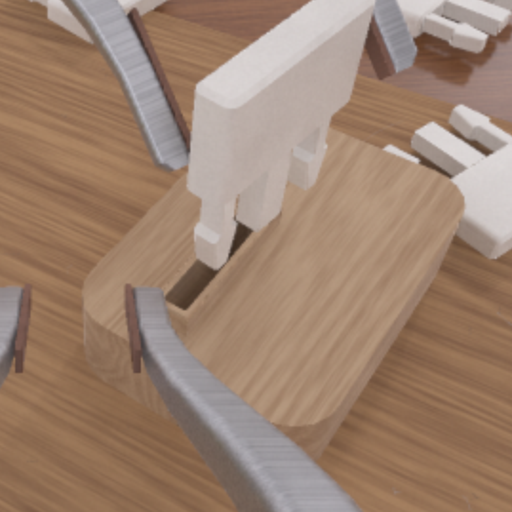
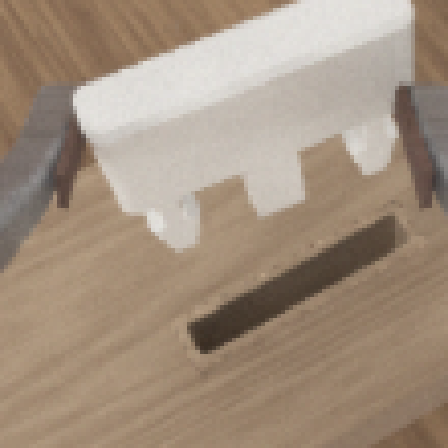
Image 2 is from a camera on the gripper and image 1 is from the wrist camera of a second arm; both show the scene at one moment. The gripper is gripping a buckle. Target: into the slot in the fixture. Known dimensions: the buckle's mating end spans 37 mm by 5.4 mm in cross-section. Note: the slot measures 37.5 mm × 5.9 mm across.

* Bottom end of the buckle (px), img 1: (257, 217)
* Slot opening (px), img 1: (220, 251)
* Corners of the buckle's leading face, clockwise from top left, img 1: (194, 256), (294, 169), (316, 181), (216, 270)
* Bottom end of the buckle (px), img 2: (275, 194)
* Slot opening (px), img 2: (299, 283)
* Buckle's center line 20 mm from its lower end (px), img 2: (262, 135)
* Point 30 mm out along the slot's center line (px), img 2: (283, 211)
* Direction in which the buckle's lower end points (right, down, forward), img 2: [0.11, 0.47, 0.88]
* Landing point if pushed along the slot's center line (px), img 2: (285, 236)
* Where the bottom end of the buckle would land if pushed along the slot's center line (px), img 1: (247, 272)
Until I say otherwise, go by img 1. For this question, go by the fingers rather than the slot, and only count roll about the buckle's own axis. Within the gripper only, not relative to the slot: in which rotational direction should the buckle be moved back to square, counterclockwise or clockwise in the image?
Clockwise
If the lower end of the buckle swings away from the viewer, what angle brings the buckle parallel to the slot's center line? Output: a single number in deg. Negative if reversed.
0
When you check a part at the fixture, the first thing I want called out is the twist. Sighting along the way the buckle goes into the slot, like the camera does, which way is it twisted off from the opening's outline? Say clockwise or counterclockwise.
clockwise
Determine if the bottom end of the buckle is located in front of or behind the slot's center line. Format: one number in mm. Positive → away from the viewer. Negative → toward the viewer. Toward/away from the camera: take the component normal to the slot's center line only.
-5
